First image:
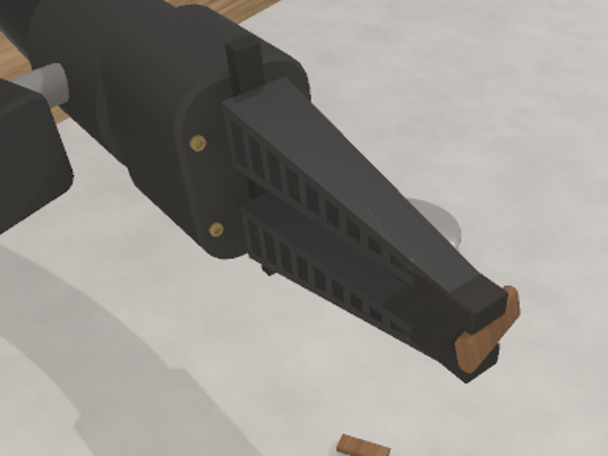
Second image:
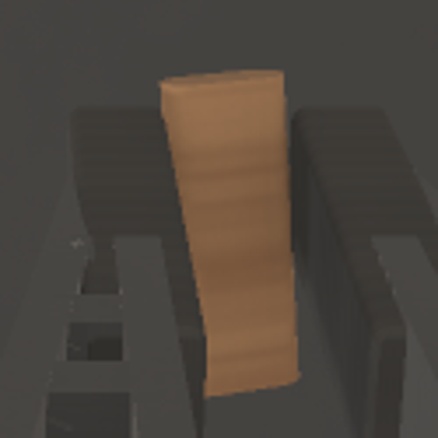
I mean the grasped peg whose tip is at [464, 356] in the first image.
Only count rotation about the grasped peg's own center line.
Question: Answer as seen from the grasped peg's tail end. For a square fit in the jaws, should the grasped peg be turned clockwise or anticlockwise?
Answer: Anticlockwise
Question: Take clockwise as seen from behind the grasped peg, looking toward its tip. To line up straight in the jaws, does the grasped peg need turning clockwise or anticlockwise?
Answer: Anticlockwise
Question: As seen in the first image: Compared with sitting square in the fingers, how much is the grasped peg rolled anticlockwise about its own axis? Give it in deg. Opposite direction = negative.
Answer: 15.7
